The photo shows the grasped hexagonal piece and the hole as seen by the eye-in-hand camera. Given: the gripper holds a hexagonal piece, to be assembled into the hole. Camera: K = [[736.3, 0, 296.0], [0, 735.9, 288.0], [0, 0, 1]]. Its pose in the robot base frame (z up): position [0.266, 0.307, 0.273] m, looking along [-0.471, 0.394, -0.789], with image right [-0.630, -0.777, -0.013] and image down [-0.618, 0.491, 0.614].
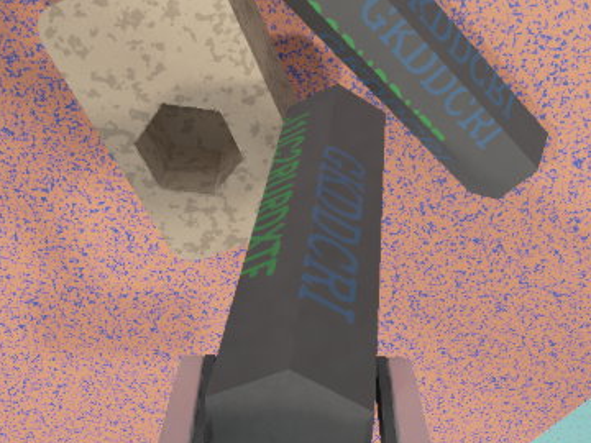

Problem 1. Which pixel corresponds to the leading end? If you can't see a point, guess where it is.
[335, 134]
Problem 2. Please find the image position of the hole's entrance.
[189, 151]
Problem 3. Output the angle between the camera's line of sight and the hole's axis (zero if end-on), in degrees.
29°
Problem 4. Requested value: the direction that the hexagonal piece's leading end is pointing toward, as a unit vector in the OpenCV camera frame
[0.11, -0.61, 0.79]
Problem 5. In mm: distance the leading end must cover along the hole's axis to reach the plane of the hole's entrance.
4 mm
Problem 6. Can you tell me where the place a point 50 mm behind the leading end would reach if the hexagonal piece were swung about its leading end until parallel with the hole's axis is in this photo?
[341, 229]
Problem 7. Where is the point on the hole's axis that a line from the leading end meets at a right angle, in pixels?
[187, 157]
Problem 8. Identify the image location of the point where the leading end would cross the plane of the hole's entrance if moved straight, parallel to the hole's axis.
[335, 128]
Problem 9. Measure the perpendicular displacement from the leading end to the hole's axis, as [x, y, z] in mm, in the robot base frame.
[21.4, 38.9, 0.0]
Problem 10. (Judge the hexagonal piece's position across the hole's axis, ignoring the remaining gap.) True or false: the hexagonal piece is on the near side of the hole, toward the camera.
True
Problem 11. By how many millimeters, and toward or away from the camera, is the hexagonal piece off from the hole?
13 mm toward the camera.
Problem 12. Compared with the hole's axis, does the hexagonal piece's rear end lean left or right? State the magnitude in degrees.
Left, 6°
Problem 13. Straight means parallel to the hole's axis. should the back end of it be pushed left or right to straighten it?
right
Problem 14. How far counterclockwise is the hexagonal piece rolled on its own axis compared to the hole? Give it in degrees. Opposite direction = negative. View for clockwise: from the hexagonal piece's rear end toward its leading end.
-23
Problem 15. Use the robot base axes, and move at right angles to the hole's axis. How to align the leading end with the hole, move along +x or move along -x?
+x
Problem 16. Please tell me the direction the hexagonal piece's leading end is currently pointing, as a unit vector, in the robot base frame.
[-0.06, -0.08, -1.00]
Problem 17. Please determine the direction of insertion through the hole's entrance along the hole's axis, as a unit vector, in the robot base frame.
[0.00, 0.00, -1.00]
